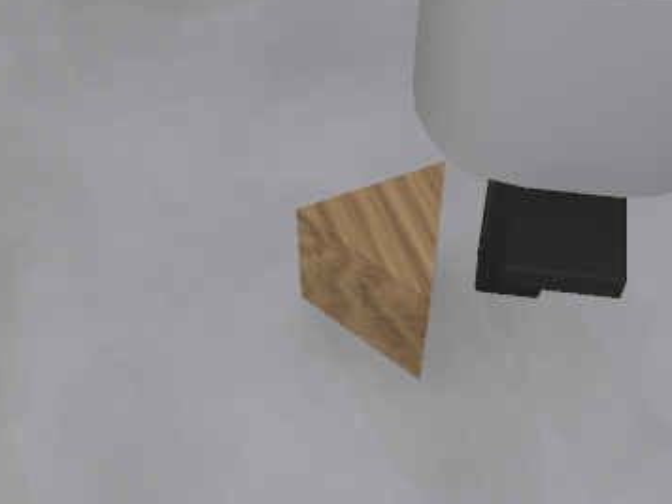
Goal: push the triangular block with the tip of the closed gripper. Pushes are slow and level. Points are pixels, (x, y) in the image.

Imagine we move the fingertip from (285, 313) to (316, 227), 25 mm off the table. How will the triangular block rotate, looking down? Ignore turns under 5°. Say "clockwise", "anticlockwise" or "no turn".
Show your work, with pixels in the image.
In the image, it goes mostly up.
The center of mass is at (387, 267). Projected to the push's height, it's at (388, 257).
The push's line passes left of the center of mass.
Pushing up, left of the center of mass, turns it clockwise.
Answer: clockwise
